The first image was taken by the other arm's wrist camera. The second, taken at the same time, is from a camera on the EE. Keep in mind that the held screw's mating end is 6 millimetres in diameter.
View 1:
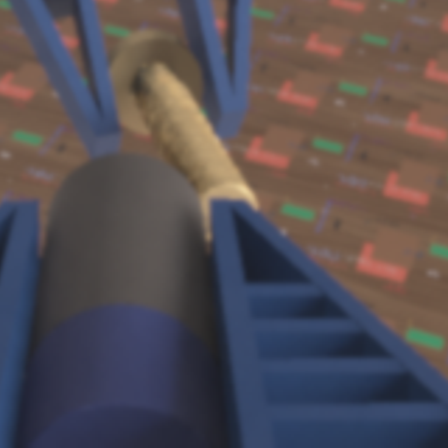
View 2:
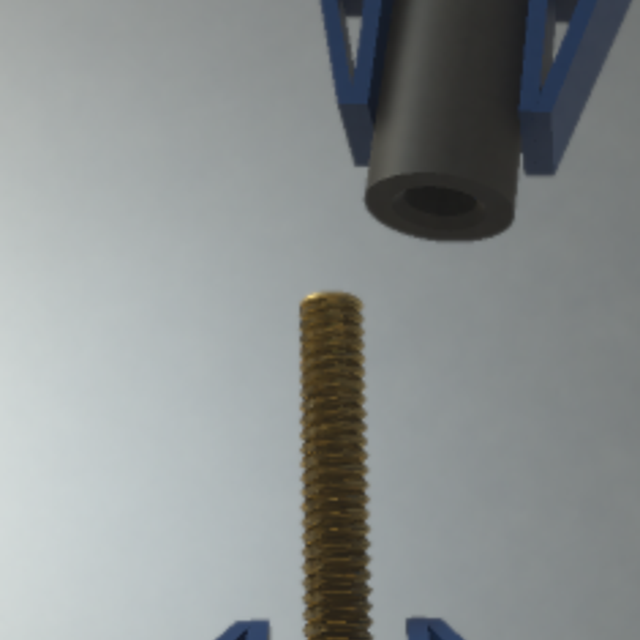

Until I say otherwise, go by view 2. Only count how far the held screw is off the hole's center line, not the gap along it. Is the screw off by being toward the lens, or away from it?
Away from the lens, 4.1 mm.

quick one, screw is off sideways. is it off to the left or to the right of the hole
to the left

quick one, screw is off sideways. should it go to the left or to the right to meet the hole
to the right

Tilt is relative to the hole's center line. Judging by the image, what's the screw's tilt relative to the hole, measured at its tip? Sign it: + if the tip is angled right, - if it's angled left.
-9°

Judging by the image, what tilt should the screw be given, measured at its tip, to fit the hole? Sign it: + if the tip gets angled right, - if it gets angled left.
9°

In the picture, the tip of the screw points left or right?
left
